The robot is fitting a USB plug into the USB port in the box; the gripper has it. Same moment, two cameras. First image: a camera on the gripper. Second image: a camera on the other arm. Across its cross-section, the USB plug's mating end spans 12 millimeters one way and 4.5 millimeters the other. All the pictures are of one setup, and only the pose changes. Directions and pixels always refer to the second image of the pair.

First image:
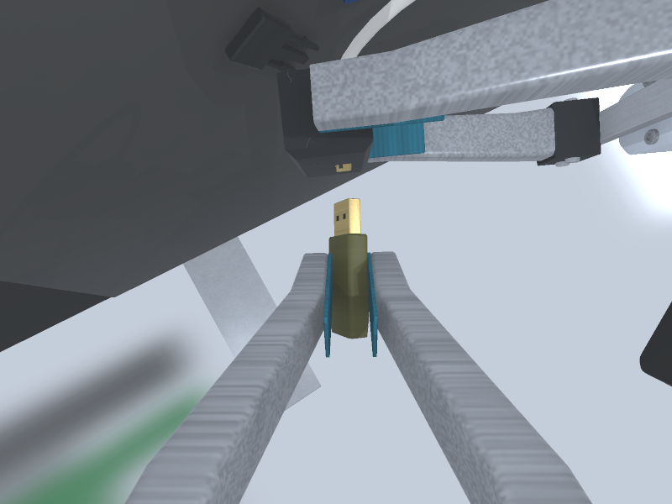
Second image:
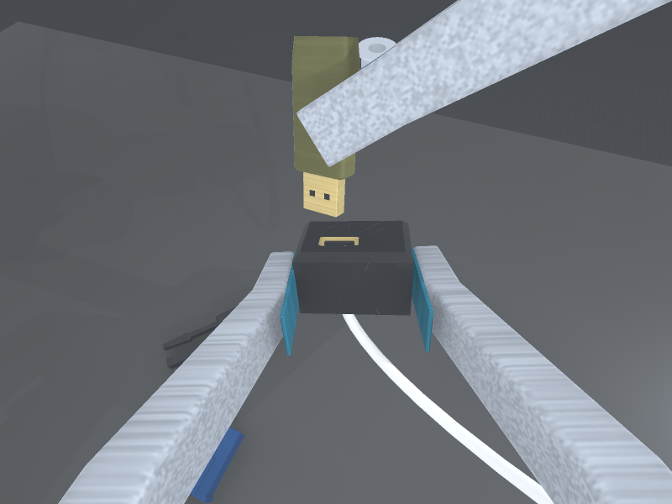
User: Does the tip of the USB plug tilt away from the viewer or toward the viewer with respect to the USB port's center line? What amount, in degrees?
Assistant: 4° toward
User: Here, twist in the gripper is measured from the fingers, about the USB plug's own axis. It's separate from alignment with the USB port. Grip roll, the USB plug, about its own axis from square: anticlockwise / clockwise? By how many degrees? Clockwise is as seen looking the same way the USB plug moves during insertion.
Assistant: 27° clockwise
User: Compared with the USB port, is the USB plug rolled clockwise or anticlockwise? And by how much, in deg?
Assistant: 27° clockwise
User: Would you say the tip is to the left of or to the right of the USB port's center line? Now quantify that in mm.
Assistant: 4 mm left

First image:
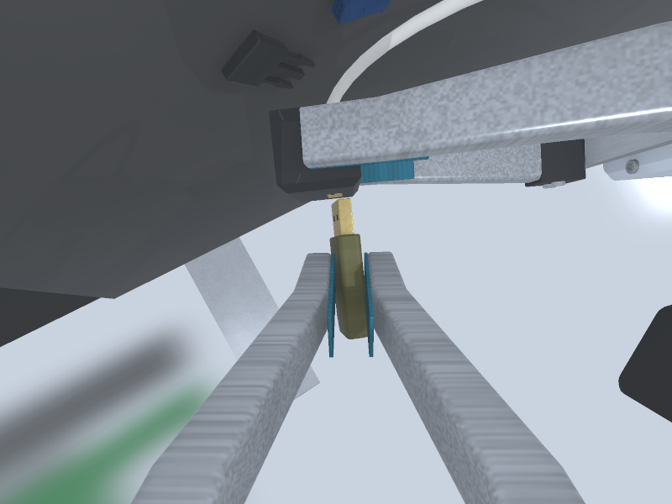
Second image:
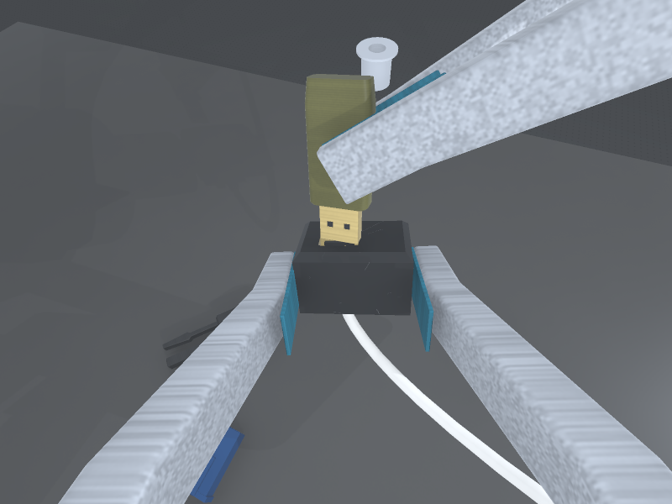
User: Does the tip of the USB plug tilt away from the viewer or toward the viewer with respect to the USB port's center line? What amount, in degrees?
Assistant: 0°
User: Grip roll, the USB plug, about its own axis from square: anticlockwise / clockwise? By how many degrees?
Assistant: 13° clockwise
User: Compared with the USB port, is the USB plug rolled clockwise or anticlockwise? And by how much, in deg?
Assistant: 13° clockwise
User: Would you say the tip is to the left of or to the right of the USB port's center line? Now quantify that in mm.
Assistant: 1 mm right

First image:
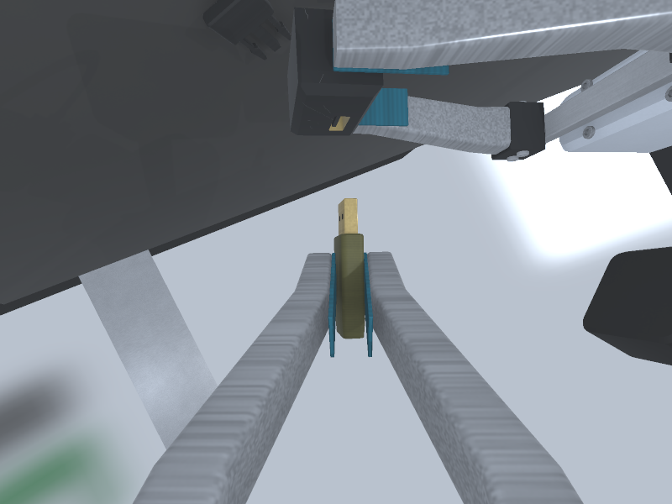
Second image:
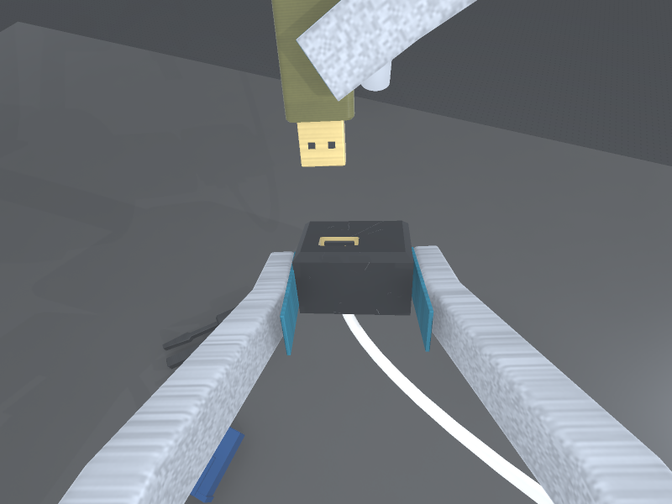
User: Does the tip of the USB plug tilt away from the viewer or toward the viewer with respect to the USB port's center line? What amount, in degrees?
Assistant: 2° toward
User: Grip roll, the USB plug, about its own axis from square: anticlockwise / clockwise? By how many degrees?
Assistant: 11° clockwise
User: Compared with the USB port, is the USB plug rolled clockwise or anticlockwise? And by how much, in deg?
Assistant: 1° anticlockwise
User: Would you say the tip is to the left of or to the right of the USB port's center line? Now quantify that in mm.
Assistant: 3 mm left

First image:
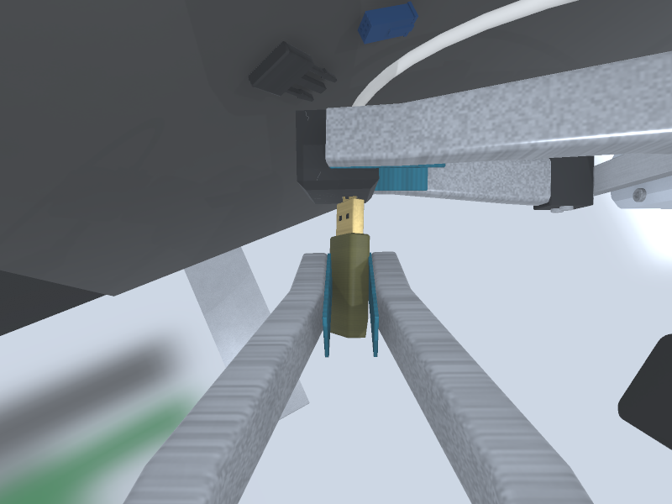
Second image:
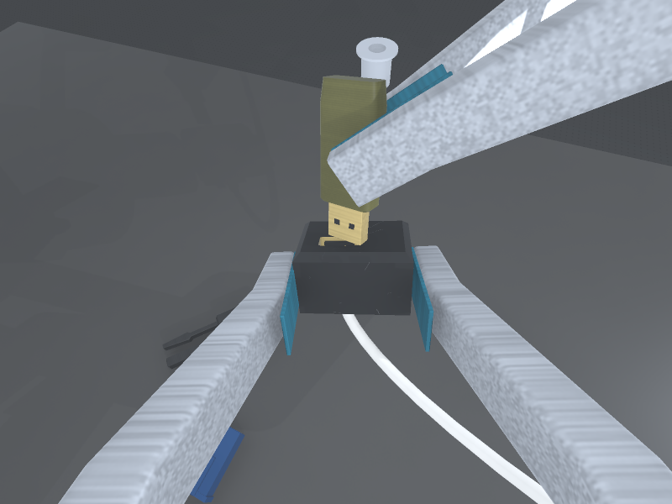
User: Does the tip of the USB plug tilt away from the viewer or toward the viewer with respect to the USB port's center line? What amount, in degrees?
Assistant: 2° toward
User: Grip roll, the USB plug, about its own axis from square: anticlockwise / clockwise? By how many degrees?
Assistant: 29° clockwise
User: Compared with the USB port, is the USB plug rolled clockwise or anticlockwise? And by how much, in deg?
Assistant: 29° clockwise
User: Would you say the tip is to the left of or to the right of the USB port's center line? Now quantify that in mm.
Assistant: 3 mm right

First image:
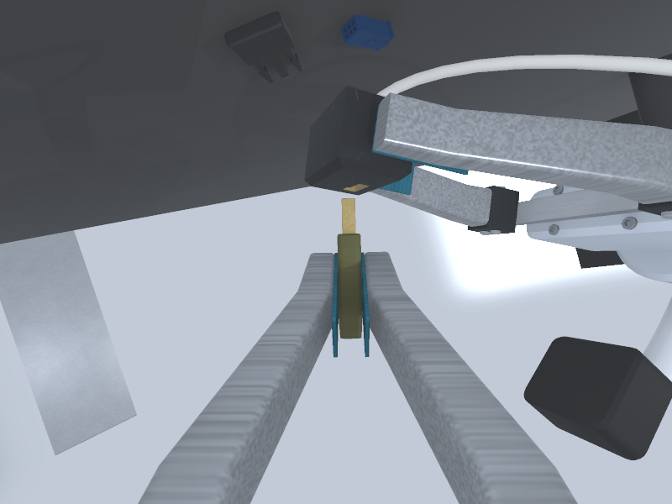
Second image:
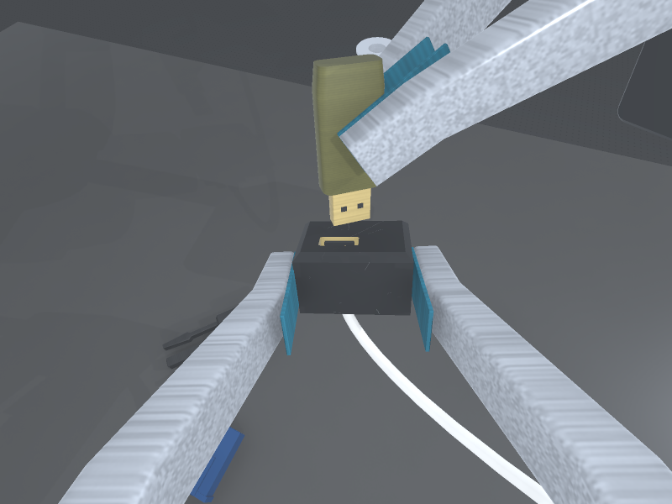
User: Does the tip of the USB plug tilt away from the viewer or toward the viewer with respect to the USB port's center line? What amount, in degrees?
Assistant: 7° away
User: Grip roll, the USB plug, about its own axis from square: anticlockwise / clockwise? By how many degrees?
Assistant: 0°
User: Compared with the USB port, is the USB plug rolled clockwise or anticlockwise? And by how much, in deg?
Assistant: 23° anticlockwise
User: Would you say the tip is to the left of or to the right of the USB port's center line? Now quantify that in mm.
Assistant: 4 mm right

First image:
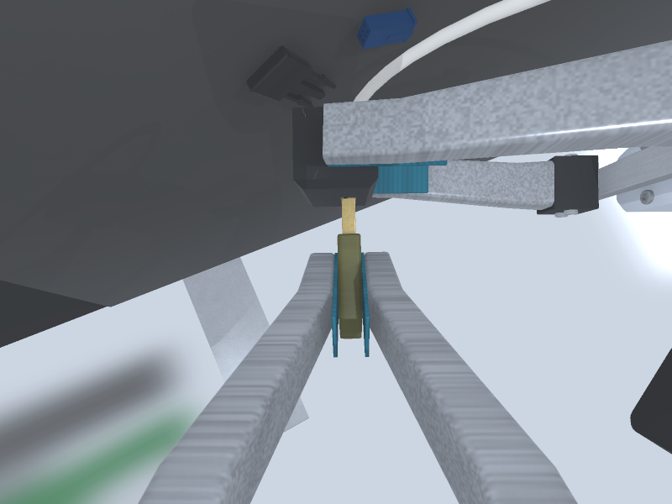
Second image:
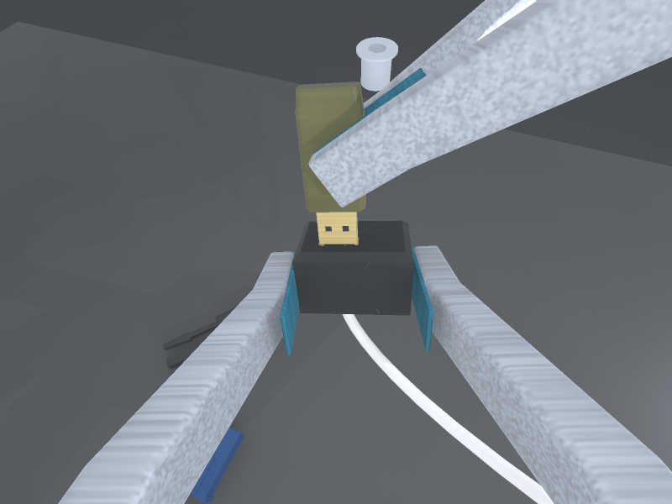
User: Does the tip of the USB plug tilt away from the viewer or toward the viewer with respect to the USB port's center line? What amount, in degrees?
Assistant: 0°
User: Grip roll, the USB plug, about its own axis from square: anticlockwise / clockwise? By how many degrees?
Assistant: 0°
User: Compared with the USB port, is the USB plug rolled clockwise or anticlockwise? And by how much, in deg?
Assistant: 0°
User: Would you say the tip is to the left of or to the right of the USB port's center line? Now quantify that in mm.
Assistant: 0 mm
